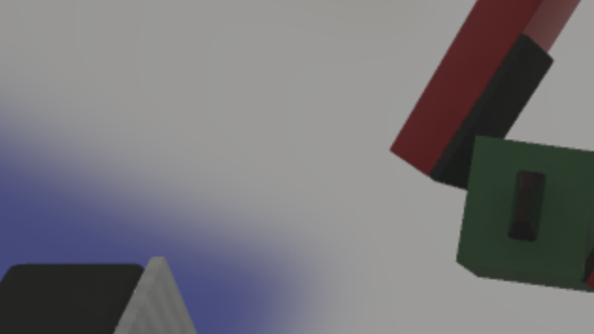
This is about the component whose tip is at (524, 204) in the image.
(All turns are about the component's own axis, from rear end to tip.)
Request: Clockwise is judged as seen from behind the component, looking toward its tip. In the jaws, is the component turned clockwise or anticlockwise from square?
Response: Clockwise

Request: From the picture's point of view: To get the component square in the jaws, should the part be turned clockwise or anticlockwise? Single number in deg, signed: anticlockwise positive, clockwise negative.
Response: -25.7

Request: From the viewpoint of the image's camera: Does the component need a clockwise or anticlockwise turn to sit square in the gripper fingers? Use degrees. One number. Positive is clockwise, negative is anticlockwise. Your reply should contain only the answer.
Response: 25.7
